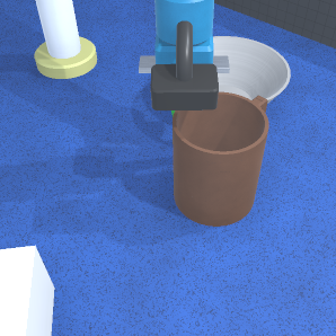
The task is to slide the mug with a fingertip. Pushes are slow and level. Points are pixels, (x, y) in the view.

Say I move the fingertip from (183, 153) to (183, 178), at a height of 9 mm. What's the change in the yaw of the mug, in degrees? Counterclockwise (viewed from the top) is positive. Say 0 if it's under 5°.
21

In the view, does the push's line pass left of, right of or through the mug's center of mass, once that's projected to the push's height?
Left of it

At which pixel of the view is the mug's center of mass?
(220, 162)
